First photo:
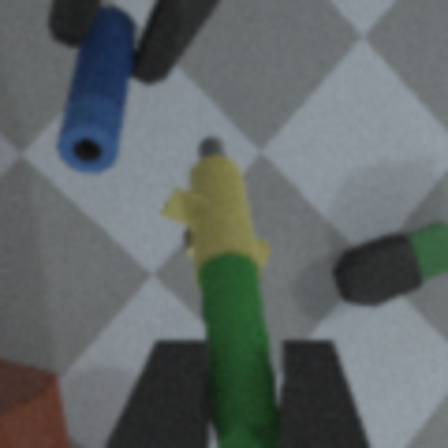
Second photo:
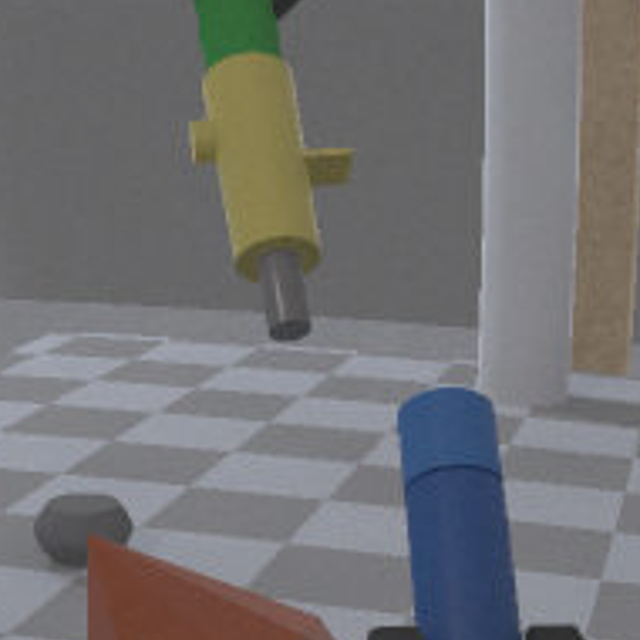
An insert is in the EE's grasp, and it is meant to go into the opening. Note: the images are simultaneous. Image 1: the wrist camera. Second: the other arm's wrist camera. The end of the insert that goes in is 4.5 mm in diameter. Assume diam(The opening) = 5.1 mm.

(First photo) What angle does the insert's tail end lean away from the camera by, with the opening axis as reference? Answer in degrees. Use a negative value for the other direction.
-1

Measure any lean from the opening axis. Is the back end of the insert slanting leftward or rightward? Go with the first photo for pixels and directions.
It slants rightward.

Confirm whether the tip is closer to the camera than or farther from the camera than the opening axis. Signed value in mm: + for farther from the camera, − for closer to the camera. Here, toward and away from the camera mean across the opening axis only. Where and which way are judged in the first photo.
-5.8
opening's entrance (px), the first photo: (87, 150)
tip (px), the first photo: (210, 147)
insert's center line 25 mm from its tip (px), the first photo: (223, 241)
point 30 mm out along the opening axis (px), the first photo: (65, 267)
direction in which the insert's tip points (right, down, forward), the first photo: [-0.14, -0.69, 0.71]
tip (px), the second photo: (290, 331)
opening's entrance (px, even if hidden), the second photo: (445, 411)
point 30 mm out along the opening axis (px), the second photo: (418, 196)
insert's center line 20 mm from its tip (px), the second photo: (263, 173)
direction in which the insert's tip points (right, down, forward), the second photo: [0.10, 0.93, -0.34]
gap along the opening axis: 1.7 mm
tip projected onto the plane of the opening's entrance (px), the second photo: (291, 345)
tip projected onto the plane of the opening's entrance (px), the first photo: (211, 141)

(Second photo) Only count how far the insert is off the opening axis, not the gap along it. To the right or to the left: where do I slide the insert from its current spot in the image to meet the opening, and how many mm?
To the right, 15.4 mm

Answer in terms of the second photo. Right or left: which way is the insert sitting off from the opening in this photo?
left

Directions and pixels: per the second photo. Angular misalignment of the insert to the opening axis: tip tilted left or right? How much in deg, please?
5 degrees right

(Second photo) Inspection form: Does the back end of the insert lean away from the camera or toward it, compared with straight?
The back end leans 4° toward the camera.

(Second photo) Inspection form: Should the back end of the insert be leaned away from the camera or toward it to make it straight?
The back end should be leaned 4° away from the camera.
